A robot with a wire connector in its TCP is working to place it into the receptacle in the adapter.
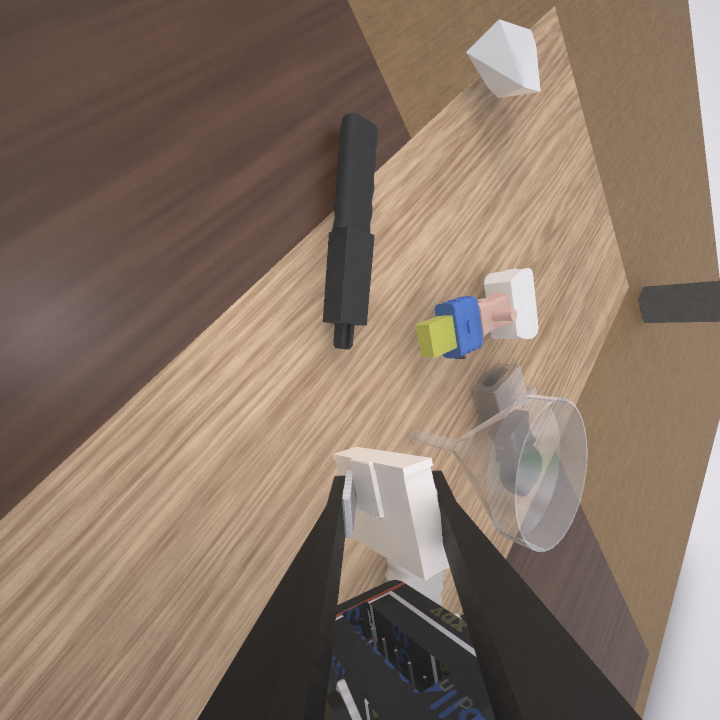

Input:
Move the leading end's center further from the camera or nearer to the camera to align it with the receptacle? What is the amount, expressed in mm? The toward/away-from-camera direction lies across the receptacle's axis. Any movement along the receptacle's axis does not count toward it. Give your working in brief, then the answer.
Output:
Leading end at x=394, y=550, receptacle at x=388, y=638
Gap along the axis ≈ 18.7 mm
Pushed straight in, it lands at x=405, y=616
Its miss has a component of 18.8 px further from the camera
Scale that way ≈ 2.3 px/mm
Offset = 18.8 / 2.3 = 8.2 mm
=> Nearer, 8.2 mm

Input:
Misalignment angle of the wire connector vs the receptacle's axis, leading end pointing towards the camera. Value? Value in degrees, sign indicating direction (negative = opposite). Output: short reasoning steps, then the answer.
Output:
If it were straight, the wire connector would be seen about 67° from end-on
It's seen about 65° from end-on
Its tail end leans 67 - 65 = 2° nearer to the camera, so its leading end points further from the camera
=> -2

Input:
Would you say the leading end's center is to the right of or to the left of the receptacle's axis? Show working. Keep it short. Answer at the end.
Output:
Leading end at x=394, y=550, receptacle at x=388, y=638
Gap along the axis ≈ 18.7 mm
Pushed straight in, it lands at x=405, y=616
Its miss has a component of 20.5 px to the right
Scale that way ≈ 3.62 px/mm
Offset = 20.5 / 3.62 = 5.7 mm
=> Right

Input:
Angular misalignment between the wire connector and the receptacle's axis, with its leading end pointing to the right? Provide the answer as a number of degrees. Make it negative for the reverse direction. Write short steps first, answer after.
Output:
Leading end at x=394, y=550
20 mm back along its center line: x=380, y=482
If it were straight, that would be at x=383, y=481
The difference has a component of 2.7 px to the left
At about 3.44 px/mm, that's 2.7 / 3.44 = 0.8 mm
Its tail end leans asin(0.8 / 20) = 2° that way, so its leading end points to the right
=> 2

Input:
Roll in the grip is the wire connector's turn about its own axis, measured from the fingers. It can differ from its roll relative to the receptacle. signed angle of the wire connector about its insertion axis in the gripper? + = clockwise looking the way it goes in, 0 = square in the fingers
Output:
-32°
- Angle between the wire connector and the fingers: 98°
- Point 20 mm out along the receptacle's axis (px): x=376, y=562
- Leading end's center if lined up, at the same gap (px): x=376, y=567
